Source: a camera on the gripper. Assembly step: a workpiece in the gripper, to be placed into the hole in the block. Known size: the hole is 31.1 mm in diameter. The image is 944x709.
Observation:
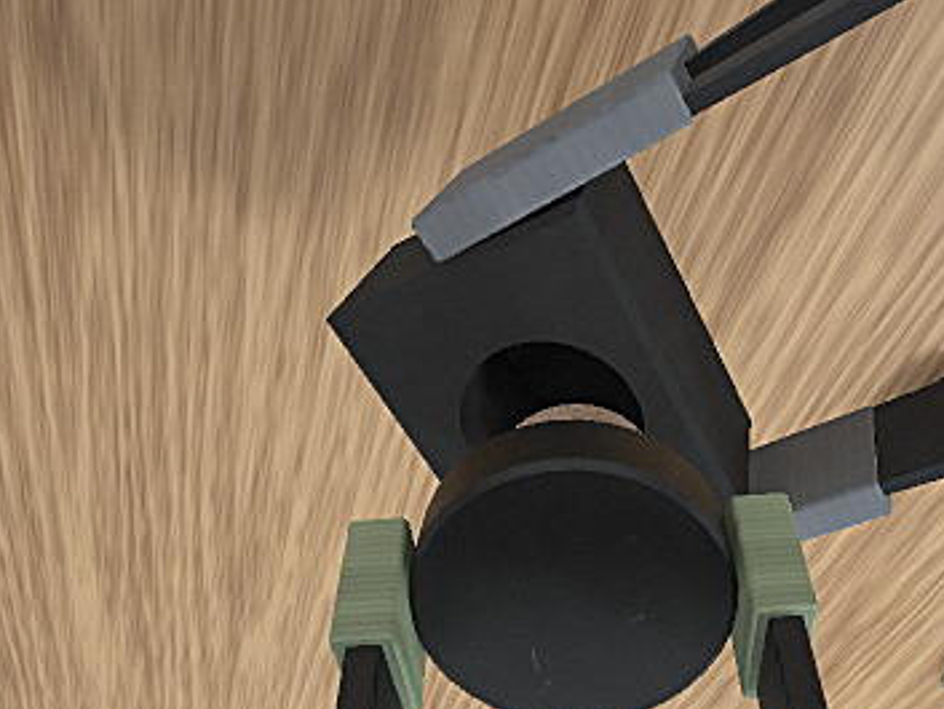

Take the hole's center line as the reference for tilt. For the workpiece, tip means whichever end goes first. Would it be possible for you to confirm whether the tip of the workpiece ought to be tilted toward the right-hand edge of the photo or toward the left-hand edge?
It ought to be tilted toward the right-hand edge.

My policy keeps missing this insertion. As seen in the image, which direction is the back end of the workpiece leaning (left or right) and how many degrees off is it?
Right, 7 degrees

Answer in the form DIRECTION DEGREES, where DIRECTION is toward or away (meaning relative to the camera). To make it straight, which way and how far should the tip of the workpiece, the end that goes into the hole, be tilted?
toward 7

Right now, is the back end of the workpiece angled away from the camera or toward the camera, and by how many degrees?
Toward the camera, 7 degrees

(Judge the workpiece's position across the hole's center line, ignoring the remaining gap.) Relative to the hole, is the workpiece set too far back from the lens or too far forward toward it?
Too far back from the lens, 2 mm.

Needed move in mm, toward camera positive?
2 mm
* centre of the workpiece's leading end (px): (577, 478)
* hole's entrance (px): (551, 427)
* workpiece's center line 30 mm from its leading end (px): (574, 592)
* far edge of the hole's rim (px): (528, 497)
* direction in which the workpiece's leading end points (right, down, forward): [-0.02, -0.51, 0.86]
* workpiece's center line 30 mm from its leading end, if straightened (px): (539, 604)
